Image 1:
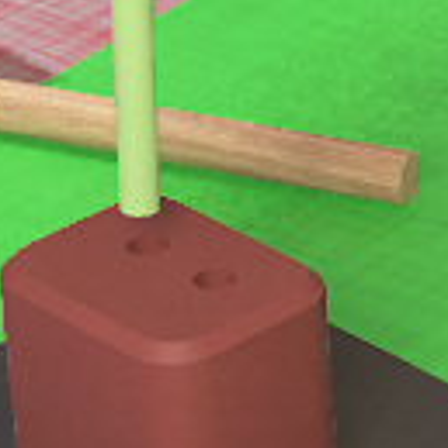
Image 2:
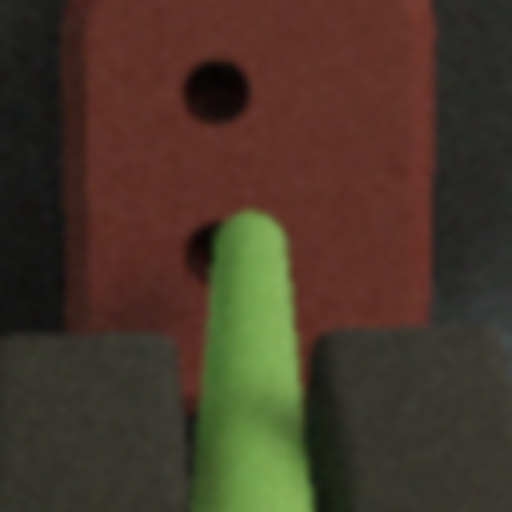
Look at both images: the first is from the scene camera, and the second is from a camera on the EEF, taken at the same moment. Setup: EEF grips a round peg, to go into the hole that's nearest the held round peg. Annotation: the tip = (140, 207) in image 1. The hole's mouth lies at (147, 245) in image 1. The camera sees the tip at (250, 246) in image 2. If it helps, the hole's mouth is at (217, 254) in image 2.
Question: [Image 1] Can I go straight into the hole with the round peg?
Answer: No. Swing the round peg's back end 2° to the left and 2° toward the viewer, pivoting on its tip. Move the round peg 0.6 mm to the right and 2.9 mm away from the viewer. Then guide it straight in.
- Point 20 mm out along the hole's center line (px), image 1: (136, 107)
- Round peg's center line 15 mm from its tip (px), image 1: (136, 100)
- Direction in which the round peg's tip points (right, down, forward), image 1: [0.03, 0.92, 0.40]
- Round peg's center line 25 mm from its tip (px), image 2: (250, 323)
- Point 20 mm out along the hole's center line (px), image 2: (228, 309)
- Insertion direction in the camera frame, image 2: [0.00, -0.19, 0.98]
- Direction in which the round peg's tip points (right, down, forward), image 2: [0.05, -0.20, 0.98]
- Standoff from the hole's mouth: 7.2 mm
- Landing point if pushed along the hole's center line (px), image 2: (244, 229)
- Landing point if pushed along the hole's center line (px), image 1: (144, 256)
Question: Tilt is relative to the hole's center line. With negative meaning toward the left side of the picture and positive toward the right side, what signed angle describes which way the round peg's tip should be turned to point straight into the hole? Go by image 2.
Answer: -3°
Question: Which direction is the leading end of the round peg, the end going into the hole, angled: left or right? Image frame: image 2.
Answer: right
